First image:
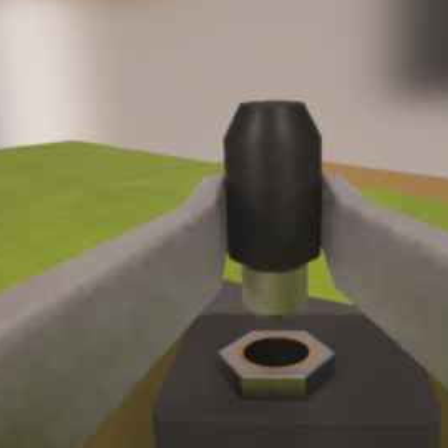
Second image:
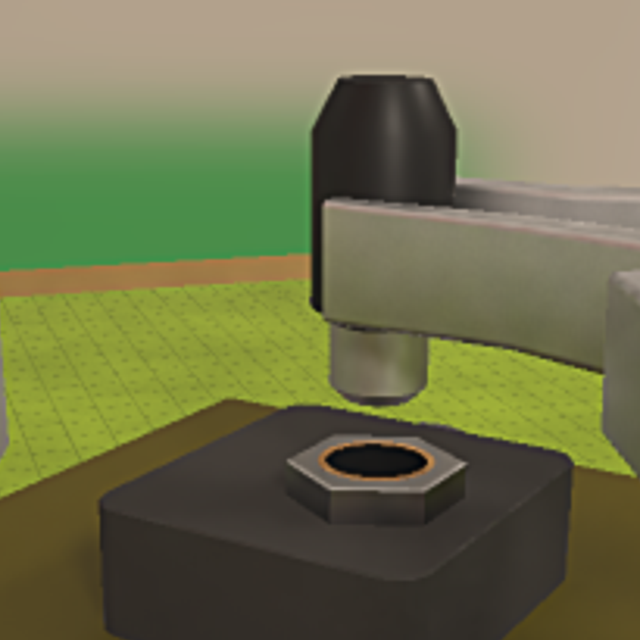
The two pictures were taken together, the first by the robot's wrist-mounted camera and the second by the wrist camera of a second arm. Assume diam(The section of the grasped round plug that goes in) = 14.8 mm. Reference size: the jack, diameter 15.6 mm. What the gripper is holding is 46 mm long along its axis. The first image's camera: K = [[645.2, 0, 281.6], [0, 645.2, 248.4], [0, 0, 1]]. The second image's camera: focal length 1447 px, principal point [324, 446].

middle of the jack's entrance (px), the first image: [276, 351]
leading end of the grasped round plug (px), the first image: [275, 311]
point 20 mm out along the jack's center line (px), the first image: [274, 270]
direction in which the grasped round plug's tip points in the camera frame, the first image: [0.01, 0.95, 0.30]
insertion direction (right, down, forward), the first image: [0.01, 0.96, 0.30]
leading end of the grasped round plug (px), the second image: [377, 396]
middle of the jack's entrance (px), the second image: [376, 460]
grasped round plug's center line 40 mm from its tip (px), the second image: [384, 125]
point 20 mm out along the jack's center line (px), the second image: [379, 333]
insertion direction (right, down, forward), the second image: [-0.01, 0.94, 0.33]
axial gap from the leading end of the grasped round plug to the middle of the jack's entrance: 10.2 mm
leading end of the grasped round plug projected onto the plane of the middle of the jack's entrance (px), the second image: [376, 460]
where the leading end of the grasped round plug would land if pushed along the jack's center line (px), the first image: [276, 351]
